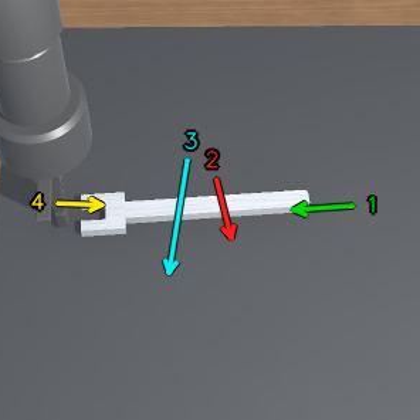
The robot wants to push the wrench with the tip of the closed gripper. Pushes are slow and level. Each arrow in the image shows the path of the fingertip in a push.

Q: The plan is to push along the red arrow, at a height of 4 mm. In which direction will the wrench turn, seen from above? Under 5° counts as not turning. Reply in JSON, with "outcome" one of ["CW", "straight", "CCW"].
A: {"outcome": "CW"}
